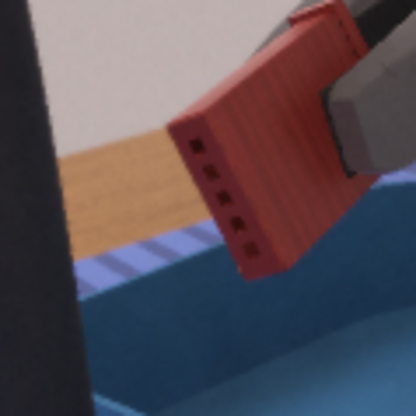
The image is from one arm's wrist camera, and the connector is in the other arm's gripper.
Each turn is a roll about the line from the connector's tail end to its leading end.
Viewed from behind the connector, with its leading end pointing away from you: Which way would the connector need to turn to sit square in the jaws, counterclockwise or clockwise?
Counterclockwise
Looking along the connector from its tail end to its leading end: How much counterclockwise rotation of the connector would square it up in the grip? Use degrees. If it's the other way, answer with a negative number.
11
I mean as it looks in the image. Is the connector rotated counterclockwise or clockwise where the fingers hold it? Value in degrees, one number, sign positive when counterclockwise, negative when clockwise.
11
